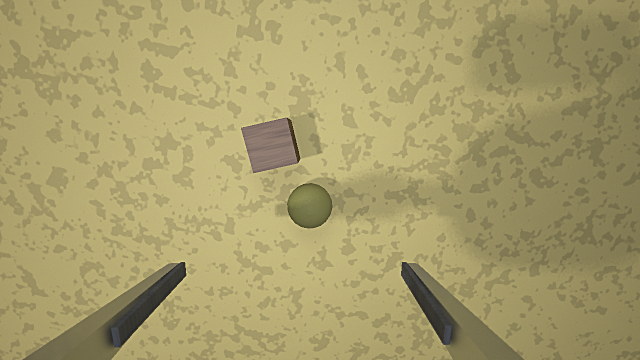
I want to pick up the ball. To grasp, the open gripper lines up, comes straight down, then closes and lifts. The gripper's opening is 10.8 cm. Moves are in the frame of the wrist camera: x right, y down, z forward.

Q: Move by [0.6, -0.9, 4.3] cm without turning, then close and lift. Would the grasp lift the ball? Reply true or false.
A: false

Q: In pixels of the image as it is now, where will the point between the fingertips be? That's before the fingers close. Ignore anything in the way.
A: [309, 231]

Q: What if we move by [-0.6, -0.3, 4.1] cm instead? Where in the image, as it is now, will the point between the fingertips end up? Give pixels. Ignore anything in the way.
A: [292, 240]

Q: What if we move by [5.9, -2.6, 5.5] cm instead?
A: [382, 204]

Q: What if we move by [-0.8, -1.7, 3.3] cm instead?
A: [287, 223]

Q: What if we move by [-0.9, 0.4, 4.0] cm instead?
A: [288, 252]
